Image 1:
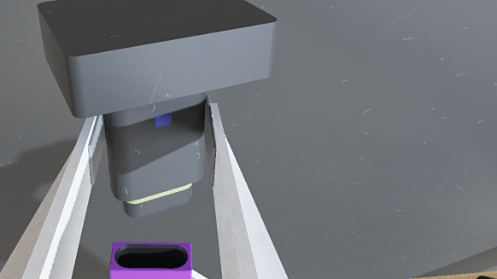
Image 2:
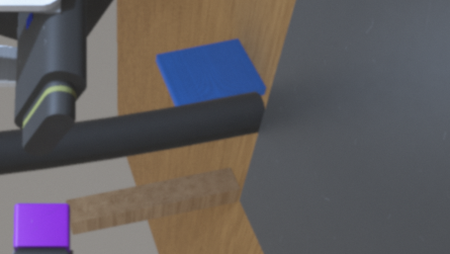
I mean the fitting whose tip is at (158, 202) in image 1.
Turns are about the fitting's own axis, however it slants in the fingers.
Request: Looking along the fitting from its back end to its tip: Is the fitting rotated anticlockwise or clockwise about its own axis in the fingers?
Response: anticlockwise
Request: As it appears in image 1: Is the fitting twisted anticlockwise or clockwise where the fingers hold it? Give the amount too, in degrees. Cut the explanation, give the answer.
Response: 24 deg anticlockwise
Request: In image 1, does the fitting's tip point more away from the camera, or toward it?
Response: away
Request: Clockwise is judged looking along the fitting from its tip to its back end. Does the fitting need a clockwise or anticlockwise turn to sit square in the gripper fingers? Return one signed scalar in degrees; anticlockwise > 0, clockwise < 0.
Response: +24
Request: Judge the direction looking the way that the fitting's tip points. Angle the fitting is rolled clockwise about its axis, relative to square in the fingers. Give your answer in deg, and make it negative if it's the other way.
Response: -24
